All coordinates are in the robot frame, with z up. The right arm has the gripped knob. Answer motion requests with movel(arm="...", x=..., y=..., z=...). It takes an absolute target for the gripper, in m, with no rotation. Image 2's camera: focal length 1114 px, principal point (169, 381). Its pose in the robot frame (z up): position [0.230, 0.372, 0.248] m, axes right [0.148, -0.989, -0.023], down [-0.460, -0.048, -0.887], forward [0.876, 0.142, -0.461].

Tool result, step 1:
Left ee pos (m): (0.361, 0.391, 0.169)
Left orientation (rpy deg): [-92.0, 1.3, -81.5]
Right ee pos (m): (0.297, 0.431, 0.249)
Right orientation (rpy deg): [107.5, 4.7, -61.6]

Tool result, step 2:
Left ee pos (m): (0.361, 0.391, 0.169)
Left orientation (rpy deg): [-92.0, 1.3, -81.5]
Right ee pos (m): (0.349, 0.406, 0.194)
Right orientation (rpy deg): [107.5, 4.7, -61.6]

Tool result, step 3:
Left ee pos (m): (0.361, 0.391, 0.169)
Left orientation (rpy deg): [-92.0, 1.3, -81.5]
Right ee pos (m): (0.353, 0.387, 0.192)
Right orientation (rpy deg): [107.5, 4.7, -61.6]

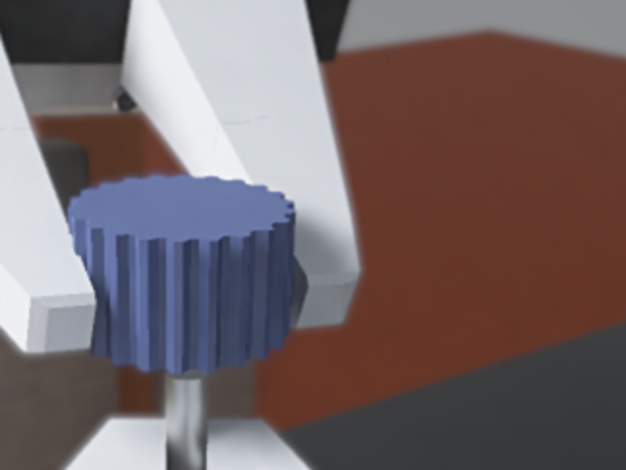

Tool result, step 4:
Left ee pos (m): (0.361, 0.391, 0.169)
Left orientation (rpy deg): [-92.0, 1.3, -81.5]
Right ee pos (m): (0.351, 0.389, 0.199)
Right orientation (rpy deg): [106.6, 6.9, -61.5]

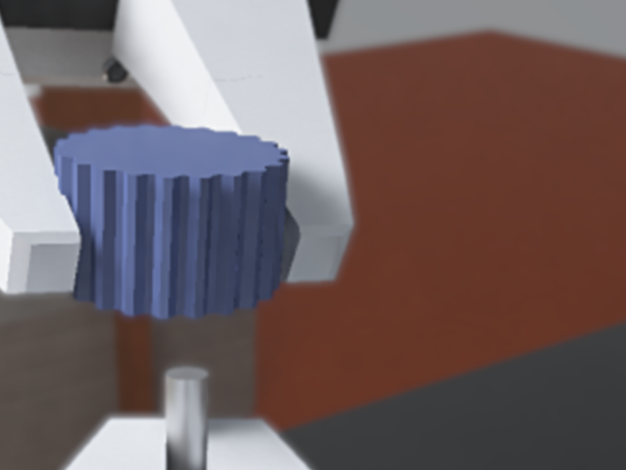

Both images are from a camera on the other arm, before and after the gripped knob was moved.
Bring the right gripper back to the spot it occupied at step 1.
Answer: movel(arm="right", x=0.297, y=0.431, z=0.249)
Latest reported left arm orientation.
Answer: [-92.0, 1.3, -81.5]
